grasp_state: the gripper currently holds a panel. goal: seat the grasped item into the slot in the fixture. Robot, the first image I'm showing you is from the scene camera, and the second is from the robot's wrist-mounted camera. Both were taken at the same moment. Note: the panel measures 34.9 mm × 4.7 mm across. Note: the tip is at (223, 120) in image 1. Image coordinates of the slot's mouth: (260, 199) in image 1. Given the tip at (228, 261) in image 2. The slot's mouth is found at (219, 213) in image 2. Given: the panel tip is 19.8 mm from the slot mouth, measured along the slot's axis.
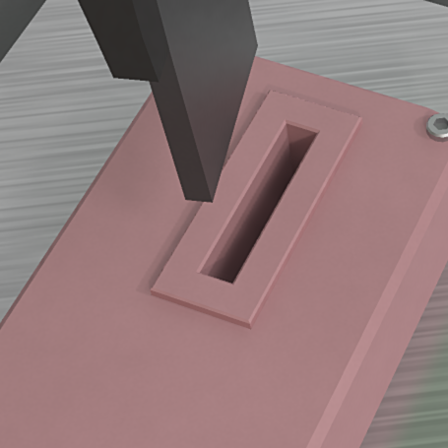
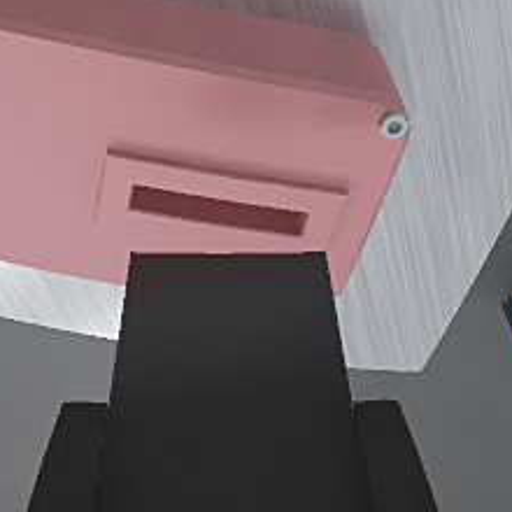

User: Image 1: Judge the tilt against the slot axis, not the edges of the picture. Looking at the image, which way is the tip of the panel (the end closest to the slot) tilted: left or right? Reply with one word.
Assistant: right
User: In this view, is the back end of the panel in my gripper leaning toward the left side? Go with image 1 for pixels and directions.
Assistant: Yes
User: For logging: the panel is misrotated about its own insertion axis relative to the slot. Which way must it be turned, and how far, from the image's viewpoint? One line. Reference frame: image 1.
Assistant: clockwise 13 degrees
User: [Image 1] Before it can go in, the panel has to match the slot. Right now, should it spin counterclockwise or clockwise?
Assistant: clockwise
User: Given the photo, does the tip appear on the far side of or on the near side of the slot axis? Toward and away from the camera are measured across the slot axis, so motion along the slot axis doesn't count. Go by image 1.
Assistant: far side
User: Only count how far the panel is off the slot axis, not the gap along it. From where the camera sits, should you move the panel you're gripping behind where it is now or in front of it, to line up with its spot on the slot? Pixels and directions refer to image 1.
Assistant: In front
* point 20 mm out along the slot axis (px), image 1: (248, 128)
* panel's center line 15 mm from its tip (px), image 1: (208, 62)
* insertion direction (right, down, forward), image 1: [0.01, 0.55, 0.83]
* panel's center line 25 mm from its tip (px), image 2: (229, 364)
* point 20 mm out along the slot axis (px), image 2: (221, 281)
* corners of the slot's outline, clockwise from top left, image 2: (133, 185), (310, 214), (301, 237), (128, 209)
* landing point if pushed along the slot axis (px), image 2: (225, 195)
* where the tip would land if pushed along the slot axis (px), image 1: (236, 190)
